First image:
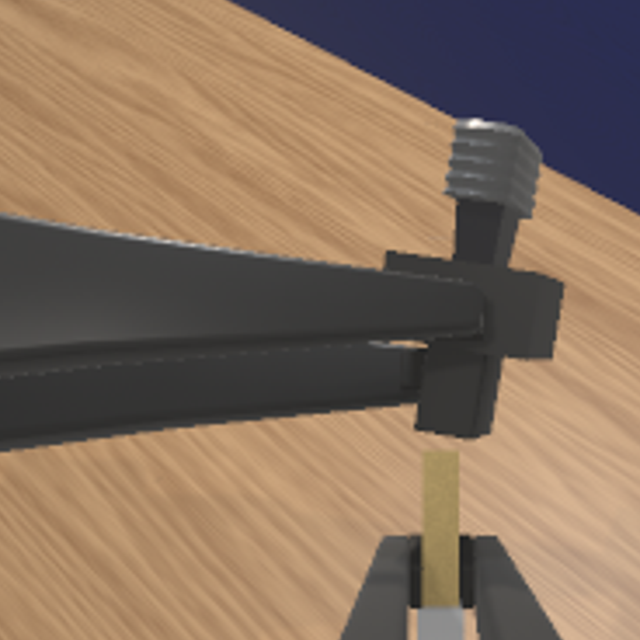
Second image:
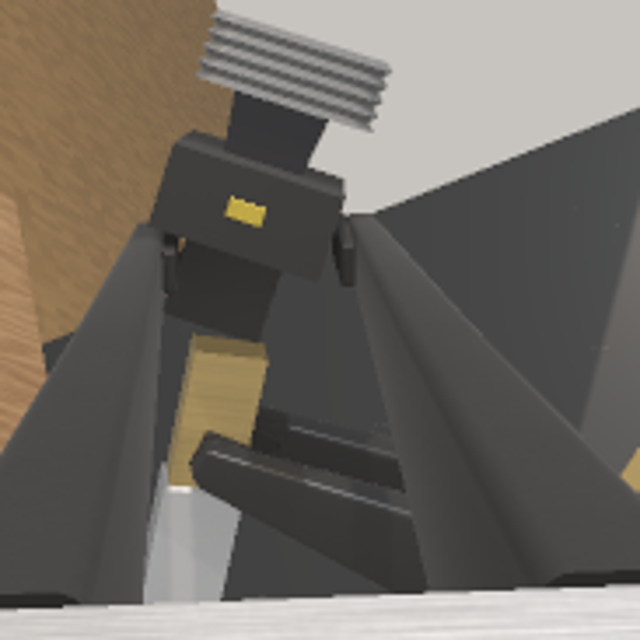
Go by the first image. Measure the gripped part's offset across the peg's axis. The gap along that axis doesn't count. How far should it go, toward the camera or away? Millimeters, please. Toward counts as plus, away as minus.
+3.2 mm
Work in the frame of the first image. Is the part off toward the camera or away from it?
away
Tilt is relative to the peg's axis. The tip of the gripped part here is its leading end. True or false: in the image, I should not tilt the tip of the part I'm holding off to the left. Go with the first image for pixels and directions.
True
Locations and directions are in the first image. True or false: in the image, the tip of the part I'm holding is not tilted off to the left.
False
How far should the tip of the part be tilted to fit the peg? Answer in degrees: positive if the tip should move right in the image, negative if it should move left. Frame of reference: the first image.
+9°
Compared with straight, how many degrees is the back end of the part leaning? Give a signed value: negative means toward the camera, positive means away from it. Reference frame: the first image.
-8°
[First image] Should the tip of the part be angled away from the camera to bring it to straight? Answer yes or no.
no
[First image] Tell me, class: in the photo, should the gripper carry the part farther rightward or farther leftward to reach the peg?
It should carry it farther leftward.
